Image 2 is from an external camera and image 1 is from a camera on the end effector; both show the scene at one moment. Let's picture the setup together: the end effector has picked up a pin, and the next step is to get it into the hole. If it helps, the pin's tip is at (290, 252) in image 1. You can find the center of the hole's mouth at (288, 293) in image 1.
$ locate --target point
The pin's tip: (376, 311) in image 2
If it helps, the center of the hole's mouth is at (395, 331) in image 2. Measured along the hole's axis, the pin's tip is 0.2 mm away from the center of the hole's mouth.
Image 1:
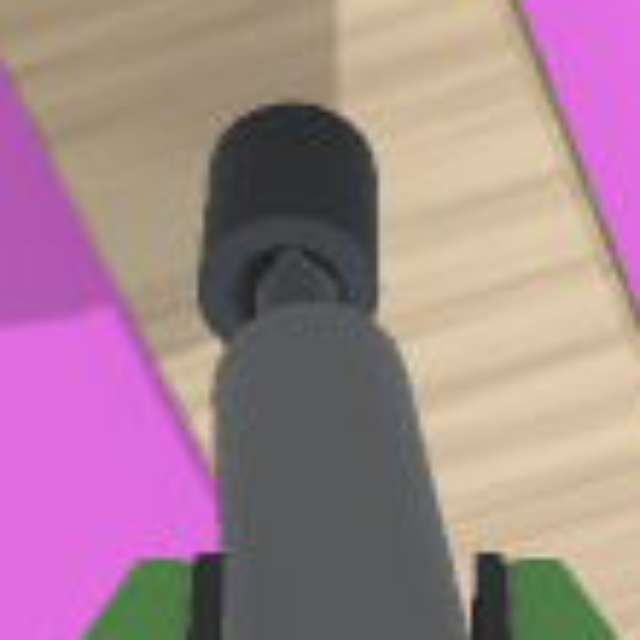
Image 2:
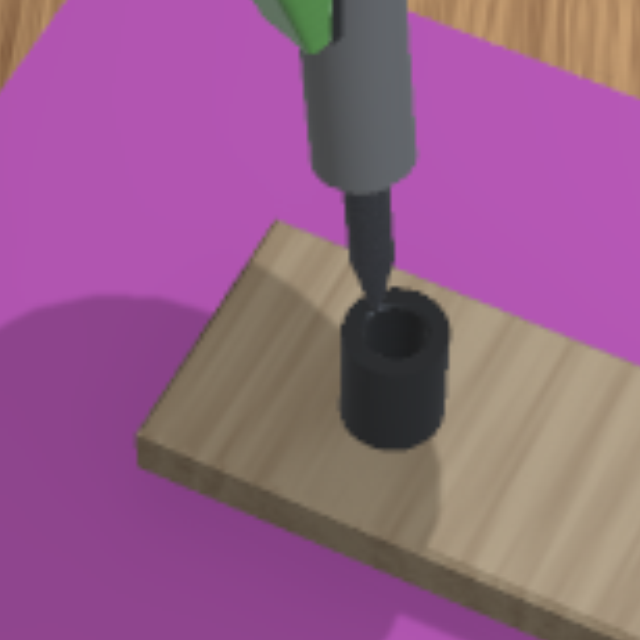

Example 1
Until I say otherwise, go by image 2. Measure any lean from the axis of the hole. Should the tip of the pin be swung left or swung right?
It should be swung left.
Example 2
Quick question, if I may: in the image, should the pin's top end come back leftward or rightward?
It should come back 5° rightward.
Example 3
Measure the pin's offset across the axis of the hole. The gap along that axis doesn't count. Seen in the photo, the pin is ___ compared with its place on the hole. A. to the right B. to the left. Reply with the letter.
B
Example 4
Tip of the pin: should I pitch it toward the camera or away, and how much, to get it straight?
Away, 12°
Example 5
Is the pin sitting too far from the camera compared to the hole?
Yes
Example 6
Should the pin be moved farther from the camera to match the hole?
No
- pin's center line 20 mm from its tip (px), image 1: (308, 376)
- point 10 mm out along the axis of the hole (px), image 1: (284, 381)
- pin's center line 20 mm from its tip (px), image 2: (365, 174)
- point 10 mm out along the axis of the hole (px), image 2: (398, 278)
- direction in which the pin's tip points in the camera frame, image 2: [0.10, 0.66, 0.75]
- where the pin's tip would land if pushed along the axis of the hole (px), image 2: (376, 312)
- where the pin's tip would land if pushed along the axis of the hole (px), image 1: (290, 250)
